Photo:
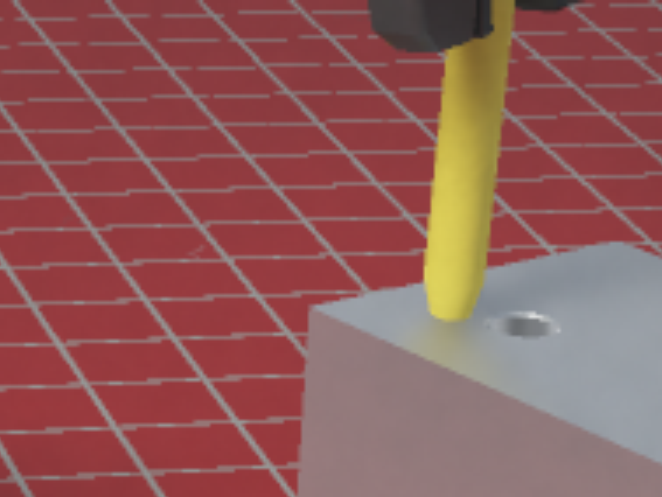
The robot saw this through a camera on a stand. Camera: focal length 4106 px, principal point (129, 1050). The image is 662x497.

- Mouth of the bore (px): (523, 324)
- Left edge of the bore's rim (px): (488, 322)
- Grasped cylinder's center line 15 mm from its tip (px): (473, 96)
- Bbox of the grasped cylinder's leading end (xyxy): [429, 305, 470, 320]
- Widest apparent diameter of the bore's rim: 68 px
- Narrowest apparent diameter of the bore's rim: 22 px
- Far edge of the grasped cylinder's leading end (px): (451, 305)
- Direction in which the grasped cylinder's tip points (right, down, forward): [-0.06, 0.86, 0.51]
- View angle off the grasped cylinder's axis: 69.5°

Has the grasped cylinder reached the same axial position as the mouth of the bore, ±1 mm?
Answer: Yes
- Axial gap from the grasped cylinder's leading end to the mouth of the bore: 0.000 m
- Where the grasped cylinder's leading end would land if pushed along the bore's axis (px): (450, 315)
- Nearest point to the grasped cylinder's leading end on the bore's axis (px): (523, 321)

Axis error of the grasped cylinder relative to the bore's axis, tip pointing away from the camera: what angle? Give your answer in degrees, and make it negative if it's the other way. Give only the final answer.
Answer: 2.0

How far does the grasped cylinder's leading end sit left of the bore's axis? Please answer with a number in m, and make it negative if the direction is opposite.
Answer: 0.005
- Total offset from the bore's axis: 0.005 m
